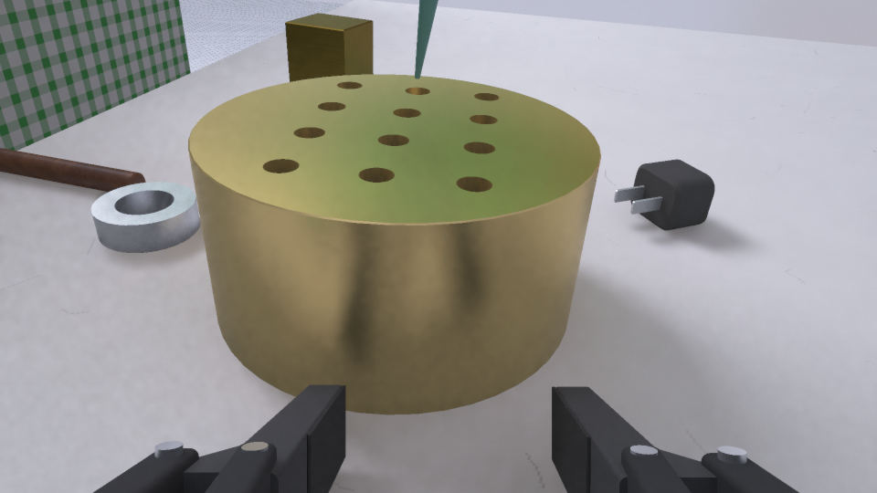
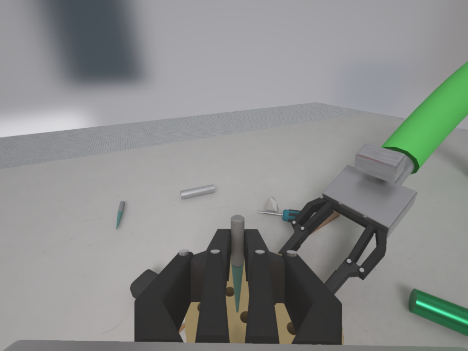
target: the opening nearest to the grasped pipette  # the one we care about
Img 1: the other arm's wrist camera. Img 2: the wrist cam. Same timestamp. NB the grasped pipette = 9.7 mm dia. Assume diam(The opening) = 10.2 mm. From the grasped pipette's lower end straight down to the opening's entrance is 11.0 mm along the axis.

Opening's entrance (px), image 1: (407, 112)
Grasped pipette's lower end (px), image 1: (417, 77)
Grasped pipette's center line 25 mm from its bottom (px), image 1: (427, 7)
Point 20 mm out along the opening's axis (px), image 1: (408, 56)
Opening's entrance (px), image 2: (245, 317)
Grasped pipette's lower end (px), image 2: (237, 311)
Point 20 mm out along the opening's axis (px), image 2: (246, 302)
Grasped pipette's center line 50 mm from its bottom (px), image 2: (237, 262)
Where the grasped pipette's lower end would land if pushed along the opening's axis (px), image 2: (237, 319)
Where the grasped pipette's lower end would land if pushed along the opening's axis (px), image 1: (416, 107)

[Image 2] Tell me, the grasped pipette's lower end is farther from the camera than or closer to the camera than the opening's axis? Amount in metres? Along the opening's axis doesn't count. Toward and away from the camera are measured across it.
Closer, 0.002 m

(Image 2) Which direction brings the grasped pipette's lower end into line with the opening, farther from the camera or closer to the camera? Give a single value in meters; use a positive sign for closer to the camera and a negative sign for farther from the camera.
-0.002

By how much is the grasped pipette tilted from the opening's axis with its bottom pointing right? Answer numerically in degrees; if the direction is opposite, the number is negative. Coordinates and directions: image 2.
-0.8

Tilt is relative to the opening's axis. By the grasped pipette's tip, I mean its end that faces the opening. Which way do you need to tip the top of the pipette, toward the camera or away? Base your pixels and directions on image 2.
toward

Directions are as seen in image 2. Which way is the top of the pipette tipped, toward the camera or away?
away
